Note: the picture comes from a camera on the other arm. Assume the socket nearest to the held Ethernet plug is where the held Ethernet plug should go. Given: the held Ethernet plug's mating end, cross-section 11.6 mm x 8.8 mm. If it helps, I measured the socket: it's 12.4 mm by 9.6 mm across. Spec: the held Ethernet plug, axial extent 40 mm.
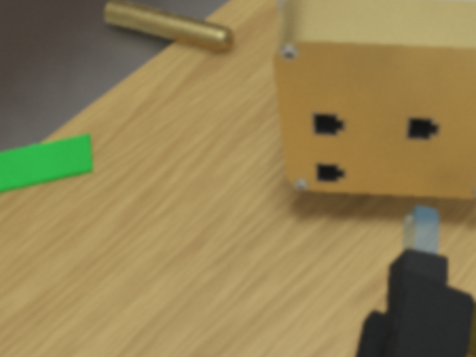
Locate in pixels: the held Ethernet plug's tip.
(419, 213)
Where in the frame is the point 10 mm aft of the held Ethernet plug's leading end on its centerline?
(418, 244)
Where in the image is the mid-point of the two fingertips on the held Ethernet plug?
(416, 309)
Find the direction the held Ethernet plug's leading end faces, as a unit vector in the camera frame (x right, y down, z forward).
[0.08, -0.80, 0.60]
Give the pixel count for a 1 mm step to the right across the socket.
3.0
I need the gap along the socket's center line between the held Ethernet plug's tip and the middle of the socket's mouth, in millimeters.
31.4
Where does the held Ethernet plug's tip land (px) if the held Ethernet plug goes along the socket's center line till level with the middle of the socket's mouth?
(419, 128)
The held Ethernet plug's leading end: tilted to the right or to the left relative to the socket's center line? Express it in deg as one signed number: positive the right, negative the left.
2
